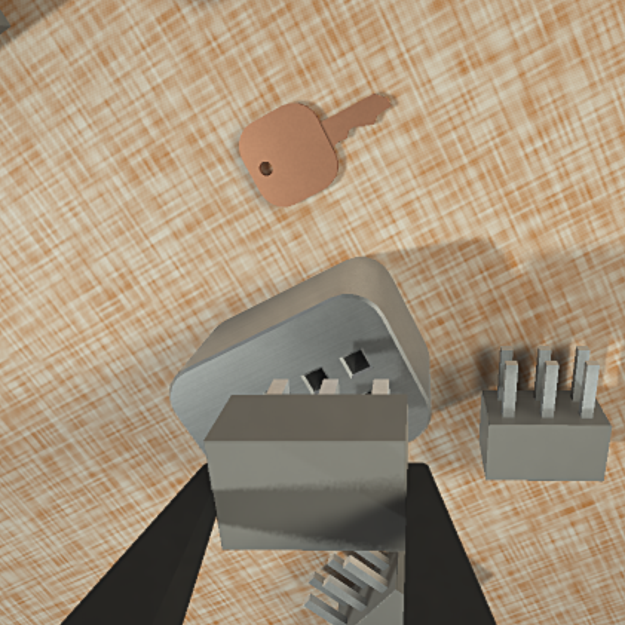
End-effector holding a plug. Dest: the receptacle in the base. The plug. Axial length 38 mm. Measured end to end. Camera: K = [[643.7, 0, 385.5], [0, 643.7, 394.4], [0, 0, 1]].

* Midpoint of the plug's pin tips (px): (332, 408)
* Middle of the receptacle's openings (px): (328, 398)
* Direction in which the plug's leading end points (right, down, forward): [0.05, -0.43, 0.90]
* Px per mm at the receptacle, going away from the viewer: 3.2
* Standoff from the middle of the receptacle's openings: 20 mm
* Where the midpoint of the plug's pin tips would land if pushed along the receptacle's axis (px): (341, 375)
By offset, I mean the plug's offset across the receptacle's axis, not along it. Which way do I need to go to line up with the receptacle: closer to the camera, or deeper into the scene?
Deeper into the scene.
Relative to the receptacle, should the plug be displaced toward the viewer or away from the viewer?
Away from the viewer
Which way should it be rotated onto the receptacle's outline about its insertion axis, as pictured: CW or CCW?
CCW
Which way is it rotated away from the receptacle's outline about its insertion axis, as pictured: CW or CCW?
CW
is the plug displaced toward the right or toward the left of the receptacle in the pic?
toward the right
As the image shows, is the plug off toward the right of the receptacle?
Yes
